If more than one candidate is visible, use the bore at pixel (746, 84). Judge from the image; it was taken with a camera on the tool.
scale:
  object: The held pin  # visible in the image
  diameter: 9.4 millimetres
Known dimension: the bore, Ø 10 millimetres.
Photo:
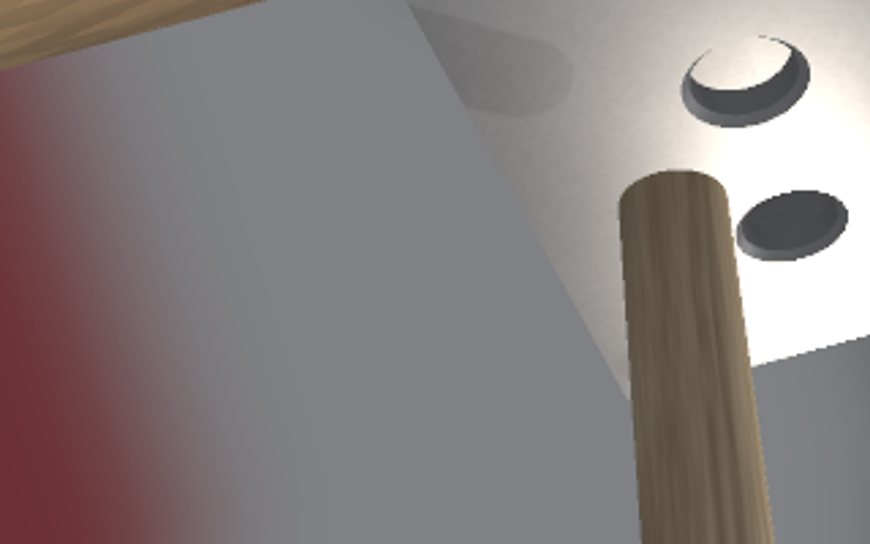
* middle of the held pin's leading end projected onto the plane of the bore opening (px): (657, 117)

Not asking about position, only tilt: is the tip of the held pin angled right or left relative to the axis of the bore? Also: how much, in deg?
4° right

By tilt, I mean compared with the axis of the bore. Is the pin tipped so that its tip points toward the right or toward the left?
Its tip points toward the right.
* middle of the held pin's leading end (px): (673, 203)

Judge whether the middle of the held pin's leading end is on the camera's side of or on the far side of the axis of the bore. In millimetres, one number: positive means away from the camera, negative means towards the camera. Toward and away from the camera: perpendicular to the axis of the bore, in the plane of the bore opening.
+1.9
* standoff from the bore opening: 9.9 mm
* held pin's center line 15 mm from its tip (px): (689, 360)
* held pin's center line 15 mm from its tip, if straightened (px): (701, 355)
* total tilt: 4°
